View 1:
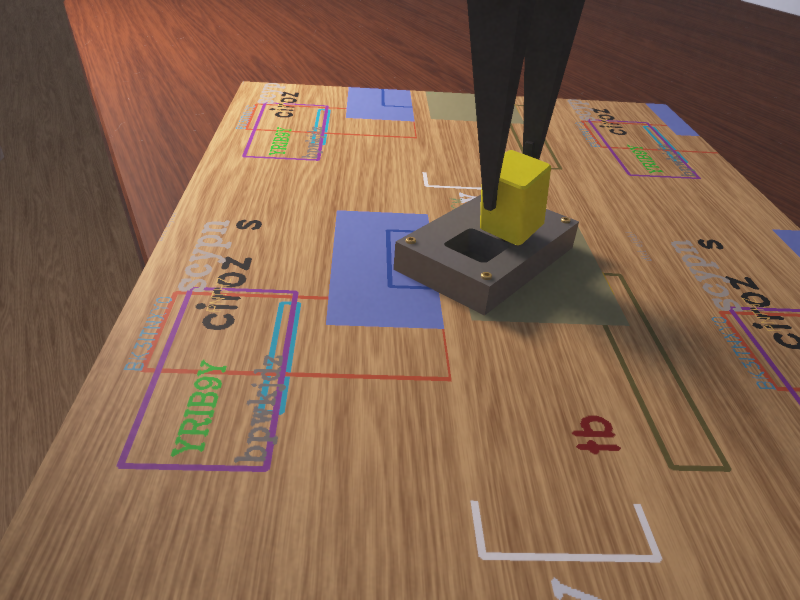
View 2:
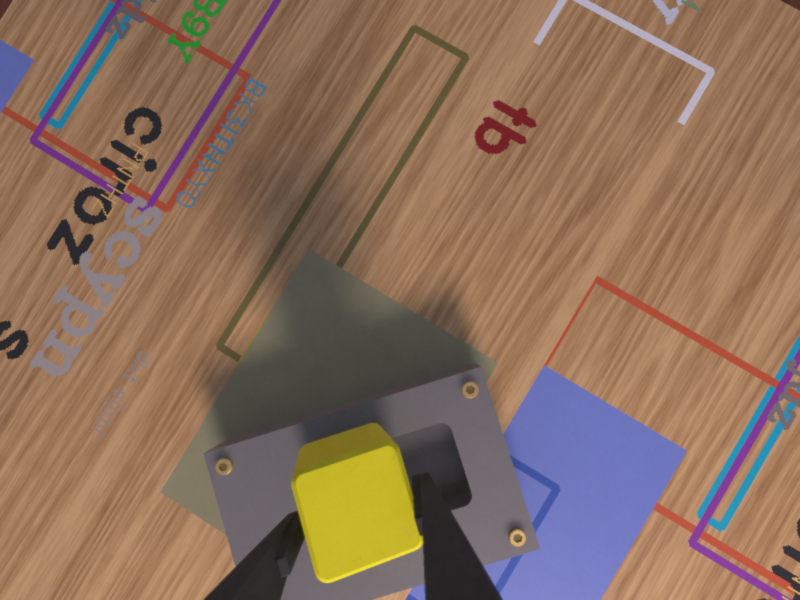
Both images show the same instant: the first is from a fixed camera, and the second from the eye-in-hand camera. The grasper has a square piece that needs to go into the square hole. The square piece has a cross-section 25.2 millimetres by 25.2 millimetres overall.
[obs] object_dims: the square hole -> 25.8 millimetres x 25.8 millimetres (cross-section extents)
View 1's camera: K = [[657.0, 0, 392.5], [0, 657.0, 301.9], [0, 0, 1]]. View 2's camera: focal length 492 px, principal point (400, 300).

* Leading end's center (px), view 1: (512, 226)
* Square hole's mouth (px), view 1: (477, 244)
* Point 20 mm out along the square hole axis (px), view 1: (482, 209)
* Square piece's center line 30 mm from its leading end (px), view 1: (515, 176)
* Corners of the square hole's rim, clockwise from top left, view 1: (441, 244), (470, 227), (512, 245), (484, 264)
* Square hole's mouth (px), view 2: (421, 474)
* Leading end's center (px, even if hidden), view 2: (350, 475)
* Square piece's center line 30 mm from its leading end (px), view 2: (357, 504)
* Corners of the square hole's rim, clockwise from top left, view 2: (367, 445), (448, 420), (474, 503), (393, 528)
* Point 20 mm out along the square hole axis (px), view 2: (421, 497)
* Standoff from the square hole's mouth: 6 mm
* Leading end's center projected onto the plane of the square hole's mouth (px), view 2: (353, 468)
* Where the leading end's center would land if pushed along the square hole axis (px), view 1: (509, 237)
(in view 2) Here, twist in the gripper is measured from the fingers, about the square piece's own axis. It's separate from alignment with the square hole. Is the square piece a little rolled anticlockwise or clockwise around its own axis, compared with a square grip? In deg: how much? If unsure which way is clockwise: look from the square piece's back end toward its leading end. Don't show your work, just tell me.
0°
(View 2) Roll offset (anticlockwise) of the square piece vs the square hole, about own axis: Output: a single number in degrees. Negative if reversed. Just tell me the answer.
-1
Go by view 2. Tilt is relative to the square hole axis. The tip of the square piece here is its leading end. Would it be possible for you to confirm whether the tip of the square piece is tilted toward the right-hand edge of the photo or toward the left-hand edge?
It is tilted toward the left-hand edge.
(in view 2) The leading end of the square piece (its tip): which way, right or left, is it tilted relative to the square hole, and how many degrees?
Left, 10°
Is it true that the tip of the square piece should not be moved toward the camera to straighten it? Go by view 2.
No
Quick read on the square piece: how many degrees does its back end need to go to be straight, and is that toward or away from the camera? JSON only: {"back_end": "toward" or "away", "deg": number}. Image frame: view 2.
{"back_end": "away", "deg": 6}
